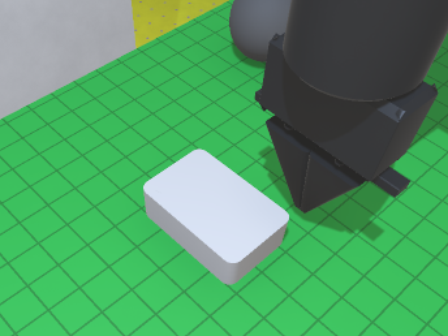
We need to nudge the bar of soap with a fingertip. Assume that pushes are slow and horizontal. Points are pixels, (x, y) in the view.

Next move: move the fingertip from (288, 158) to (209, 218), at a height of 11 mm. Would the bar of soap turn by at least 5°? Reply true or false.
false
